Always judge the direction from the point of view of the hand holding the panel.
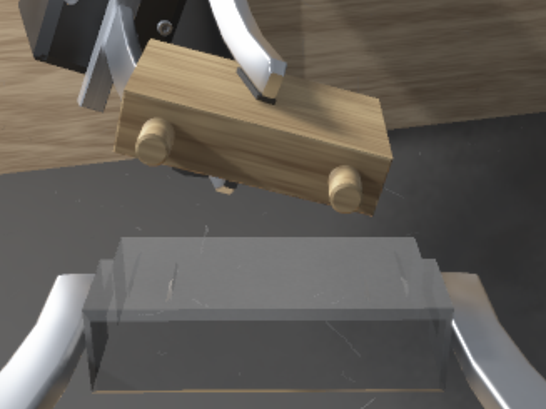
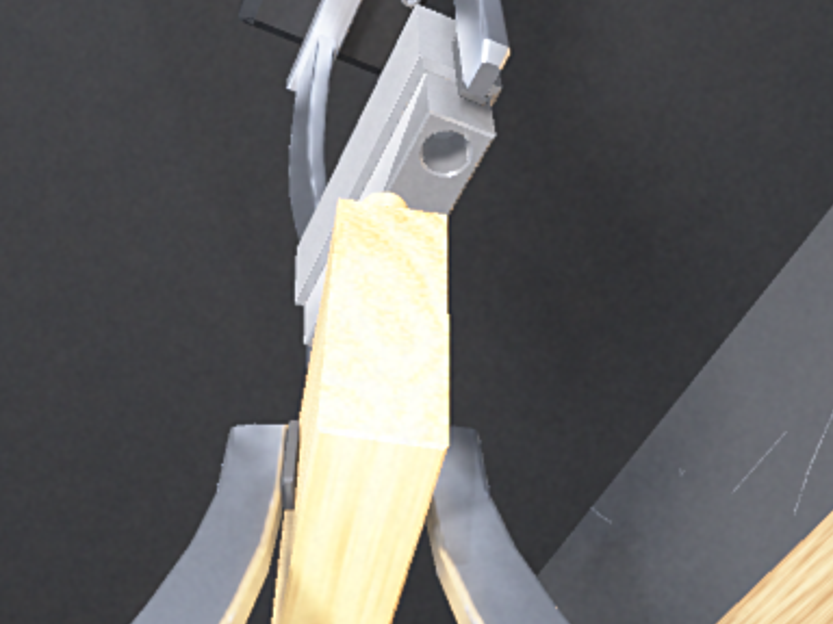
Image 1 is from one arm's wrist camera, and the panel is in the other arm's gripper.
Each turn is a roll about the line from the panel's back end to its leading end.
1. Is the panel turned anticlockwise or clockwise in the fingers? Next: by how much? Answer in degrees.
Clockwise, 9°

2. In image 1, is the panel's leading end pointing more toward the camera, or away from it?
Toward

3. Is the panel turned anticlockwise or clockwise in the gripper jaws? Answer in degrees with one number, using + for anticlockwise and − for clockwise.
-9
